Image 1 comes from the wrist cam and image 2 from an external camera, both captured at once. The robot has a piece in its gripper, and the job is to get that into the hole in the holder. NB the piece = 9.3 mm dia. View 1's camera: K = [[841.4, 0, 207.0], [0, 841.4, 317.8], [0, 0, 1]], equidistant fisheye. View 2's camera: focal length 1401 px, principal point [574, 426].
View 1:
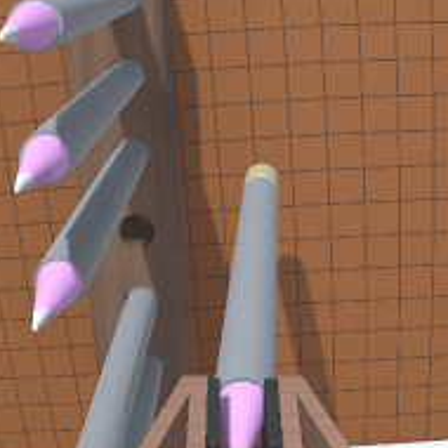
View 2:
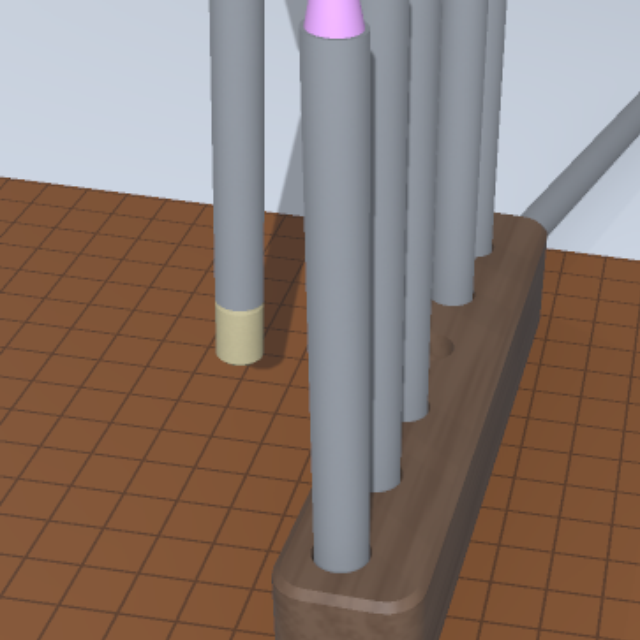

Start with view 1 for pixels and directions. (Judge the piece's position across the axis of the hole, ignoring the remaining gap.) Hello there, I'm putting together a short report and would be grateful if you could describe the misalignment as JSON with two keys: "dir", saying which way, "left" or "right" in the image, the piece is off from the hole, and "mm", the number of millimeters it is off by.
{"dir": "right", "mm": 31.4}

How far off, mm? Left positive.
-31.4 mm

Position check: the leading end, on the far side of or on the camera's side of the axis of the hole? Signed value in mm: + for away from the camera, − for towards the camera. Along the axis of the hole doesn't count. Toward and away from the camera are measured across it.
-22.4

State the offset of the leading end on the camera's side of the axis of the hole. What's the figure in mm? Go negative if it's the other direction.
22.4

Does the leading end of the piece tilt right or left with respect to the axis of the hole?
Right

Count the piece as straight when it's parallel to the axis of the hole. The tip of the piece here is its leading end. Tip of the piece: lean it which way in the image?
Left

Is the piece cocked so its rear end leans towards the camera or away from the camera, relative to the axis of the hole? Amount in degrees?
2 deg away

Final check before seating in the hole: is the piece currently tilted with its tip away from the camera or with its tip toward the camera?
It is tilted with its tip 2° toward the camera.
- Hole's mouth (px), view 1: [136, 231]
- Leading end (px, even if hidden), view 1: [261, 179]
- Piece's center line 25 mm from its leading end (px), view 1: [259, 208]
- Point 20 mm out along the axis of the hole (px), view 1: [127, 255]
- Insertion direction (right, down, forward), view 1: [0.05, -0.41, 0.91]
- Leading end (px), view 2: [239, 356]
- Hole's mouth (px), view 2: [429, 346]
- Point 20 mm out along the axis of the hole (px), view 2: [431, 263]
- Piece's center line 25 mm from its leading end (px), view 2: [239, 247]
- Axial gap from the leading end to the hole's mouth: 0.3 mm
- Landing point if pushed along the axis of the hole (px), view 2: [240, 357]
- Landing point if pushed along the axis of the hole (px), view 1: [261, 178]
